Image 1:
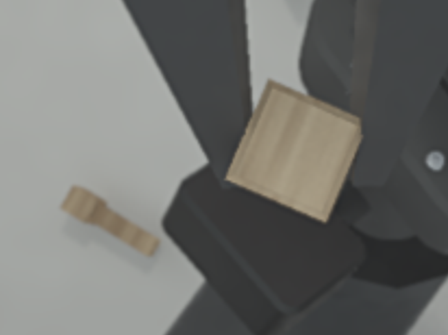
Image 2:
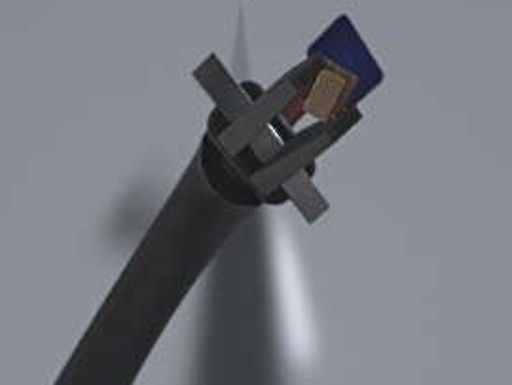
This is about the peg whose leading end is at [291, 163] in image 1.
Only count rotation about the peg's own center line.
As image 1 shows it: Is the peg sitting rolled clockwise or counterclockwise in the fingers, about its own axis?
clockwise
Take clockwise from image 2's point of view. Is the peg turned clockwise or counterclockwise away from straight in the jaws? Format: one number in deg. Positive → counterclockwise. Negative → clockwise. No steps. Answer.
+24
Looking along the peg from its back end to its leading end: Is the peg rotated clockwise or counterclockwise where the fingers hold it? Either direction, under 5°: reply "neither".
clockwise
